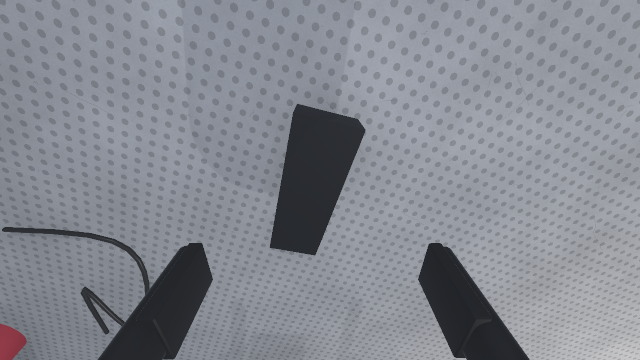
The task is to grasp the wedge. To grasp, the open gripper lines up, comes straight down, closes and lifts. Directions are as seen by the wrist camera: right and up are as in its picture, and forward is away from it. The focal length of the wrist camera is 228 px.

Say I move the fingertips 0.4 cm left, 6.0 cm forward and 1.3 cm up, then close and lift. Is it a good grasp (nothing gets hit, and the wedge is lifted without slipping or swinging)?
No.

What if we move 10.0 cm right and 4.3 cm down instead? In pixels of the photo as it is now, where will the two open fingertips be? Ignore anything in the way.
(424, 354) and (636, 352)

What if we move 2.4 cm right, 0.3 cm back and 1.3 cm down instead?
(258, 294) and (479, 294)
